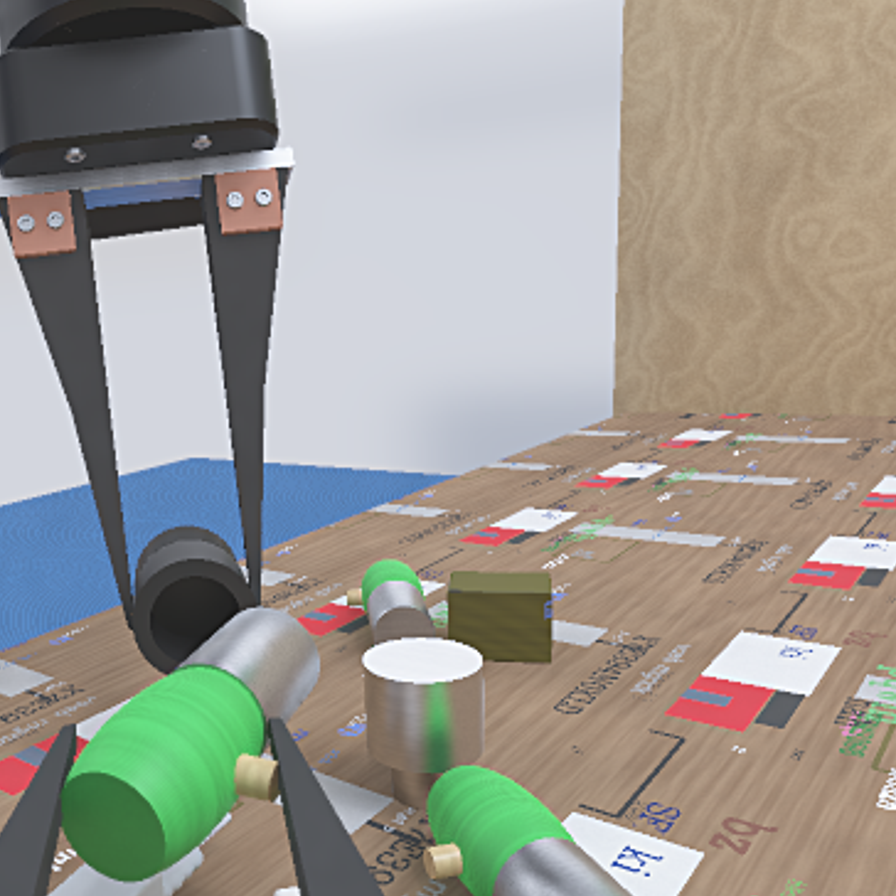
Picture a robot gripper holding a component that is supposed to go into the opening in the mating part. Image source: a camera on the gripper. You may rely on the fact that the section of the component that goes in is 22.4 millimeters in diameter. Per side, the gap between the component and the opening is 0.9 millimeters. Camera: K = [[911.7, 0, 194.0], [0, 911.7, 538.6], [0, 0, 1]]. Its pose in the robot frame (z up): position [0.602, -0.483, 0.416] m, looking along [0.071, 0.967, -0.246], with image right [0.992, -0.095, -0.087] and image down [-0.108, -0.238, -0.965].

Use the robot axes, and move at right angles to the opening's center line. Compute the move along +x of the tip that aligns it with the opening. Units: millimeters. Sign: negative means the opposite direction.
-13.9

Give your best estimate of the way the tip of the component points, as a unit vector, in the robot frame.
[0.53, 0.85, 0.03]

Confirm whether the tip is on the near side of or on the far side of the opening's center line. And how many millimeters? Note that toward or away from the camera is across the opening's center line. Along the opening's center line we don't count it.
1.6 mm to the near side

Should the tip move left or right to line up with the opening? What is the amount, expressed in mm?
14.5 mm left

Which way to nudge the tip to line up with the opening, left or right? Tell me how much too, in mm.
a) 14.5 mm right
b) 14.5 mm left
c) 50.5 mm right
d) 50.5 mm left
b

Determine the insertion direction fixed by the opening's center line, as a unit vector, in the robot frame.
[0.04, 1.00, -0.07]

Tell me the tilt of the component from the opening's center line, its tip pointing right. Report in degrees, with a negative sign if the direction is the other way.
30

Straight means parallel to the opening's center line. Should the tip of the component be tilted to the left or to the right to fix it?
The tip should be tilted to the left.

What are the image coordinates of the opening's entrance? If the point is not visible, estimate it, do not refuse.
(195, 621)

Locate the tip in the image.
(270, 655)

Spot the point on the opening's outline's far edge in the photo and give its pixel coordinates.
(208, 663)

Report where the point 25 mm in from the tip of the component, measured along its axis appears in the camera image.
(221, 708)

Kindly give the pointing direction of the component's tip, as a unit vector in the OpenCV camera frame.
[0.44, -0.29, 0.85]

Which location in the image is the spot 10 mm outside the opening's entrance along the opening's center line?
(197, 631)

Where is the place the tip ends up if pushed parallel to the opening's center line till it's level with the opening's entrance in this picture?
(246, 599)
